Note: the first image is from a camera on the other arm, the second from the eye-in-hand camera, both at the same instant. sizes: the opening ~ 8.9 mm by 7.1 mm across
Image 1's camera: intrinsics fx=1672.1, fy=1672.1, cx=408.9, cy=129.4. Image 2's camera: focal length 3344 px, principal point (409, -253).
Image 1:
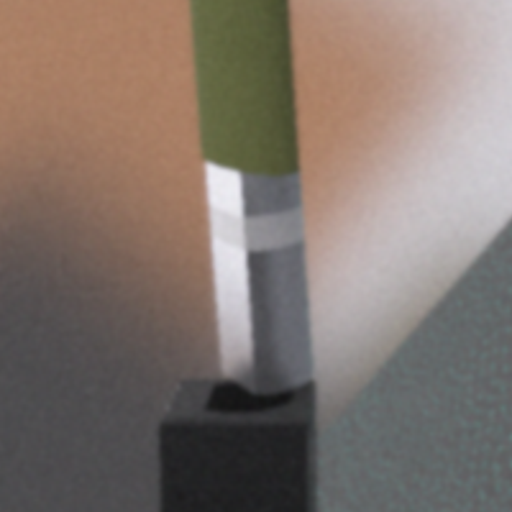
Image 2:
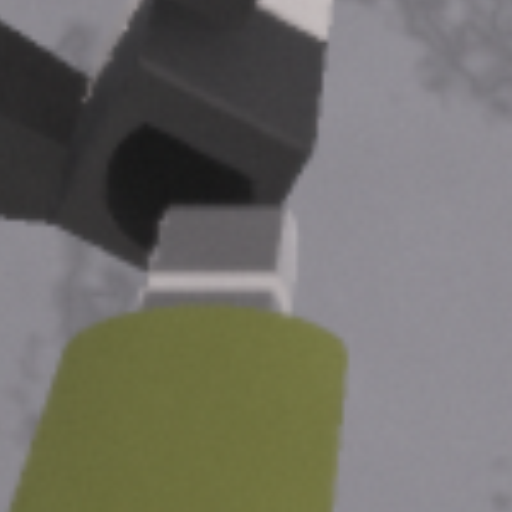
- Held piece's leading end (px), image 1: (264, 379)
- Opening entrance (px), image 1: (240, 397)
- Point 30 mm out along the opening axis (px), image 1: (235, 37)
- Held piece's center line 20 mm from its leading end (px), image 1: (248, 149)
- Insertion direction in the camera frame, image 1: [0.00, 0.99, 0.14]
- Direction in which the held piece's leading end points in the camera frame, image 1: [0.05, 0.98, 0.17]
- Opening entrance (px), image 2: (179, 187)
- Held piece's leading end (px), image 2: (229, 244)
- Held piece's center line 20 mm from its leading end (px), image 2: (203, 363)
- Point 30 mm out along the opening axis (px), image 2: (132, 402)
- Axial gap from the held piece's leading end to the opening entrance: 0.3 mm
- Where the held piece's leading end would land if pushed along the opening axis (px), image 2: (229, 242)
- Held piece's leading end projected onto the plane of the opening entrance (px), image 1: (264, 382)

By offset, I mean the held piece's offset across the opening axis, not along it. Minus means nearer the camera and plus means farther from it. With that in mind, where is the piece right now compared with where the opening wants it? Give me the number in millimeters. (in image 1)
+4.1 mm

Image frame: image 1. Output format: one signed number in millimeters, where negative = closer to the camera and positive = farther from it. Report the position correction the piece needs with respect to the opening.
-4.1

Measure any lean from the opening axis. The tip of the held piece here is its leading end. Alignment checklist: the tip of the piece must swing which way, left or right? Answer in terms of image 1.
left

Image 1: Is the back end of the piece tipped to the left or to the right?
left

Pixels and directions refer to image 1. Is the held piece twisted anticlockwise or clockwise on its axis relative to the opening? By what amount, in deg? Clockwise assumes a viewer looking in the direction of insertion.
29.5° anticlockwise

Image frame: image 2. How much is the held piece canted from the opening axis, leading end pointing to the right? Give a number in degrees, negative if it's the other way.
0.9
